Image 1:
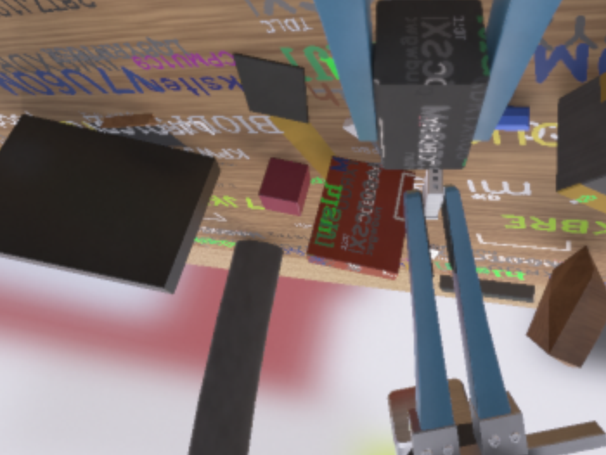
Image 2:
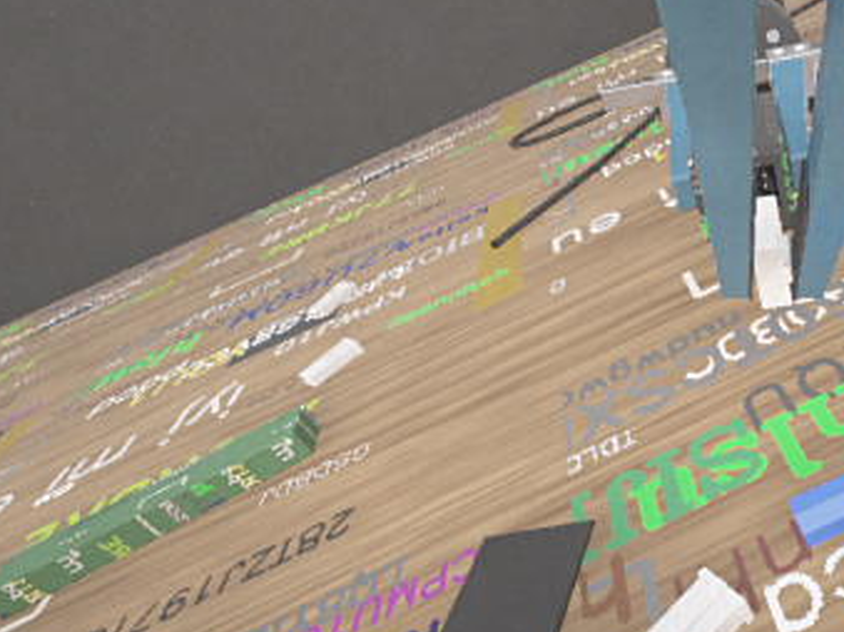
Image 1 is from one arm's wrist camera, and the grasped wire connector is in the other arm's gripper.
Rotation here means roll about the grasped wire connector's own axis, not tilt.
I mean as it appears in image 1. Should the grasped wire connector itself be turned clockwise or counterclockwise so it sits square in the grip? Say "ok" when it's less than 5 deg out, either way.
counterclockwise
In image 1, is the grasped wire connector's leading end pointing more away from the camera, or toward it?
toward
